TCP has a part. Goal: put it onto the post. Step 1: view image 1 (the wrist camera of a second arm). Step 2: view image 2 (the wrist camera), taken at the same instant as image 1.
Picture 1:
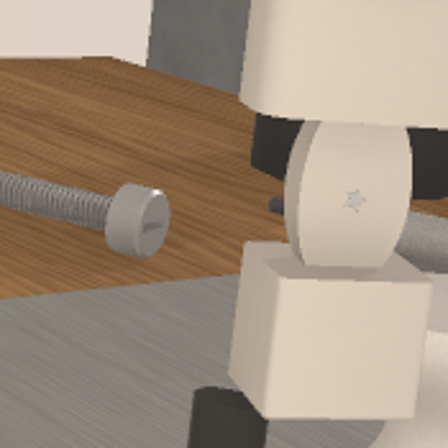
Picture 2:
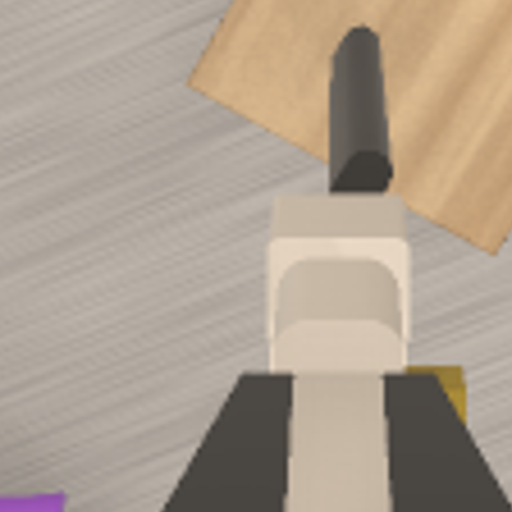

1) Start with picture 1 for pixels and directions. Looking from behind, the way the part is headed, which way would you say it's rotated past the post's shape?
Counterclockwise.
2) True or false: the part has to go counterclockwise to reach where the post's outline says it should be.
False.
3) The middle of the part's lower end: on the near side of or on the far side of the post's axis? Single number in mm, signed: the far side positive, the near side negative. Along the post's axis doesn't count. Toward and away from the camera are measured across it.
0.7
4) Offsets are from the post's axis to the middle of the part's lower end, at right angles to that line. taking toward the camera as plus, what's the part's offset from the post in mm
-0.7 mm
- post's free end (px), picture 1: (232, 398)
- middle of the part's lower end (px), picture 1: (319, 397)
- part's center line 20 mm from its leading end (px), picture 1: (352, 158)
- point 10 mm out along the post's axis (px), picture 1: (247, 280)
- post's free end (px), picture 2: (360, 186)
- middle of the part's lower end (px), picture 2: (338, 269)
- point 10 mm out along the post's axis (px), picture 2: (362, 224)
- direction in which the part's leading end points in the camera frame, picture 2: [0.00, -0.21, 0.98]
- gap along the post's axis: 0.8 mm
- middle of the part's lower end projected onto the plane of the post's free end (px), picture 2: (338, 265)
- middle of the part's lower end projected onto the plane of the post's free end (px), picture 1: (317, 406)
